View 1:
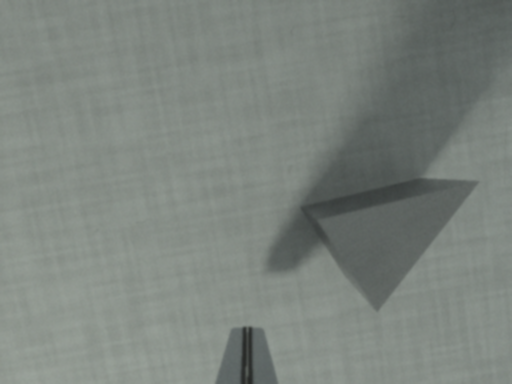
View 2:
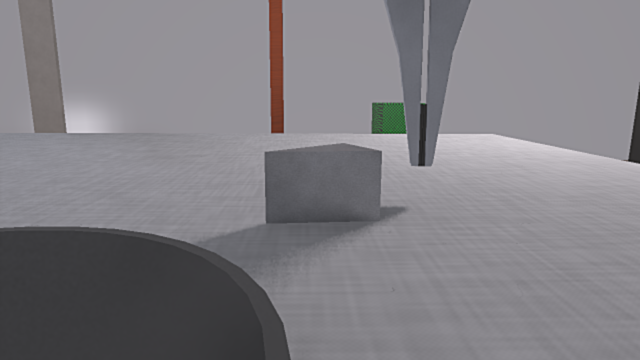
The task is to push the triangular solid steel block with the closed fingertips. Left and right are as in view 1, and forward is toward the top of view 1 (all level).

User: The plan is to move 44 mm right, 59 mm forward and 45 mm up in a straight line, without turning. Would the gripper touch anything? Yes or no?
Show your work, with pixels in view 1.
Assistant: Path of the gripper's tip: [247, 334] to [465, 171]
Height above the table: 19 mm to 64 mm
Nothing is in the way.
Answer: No
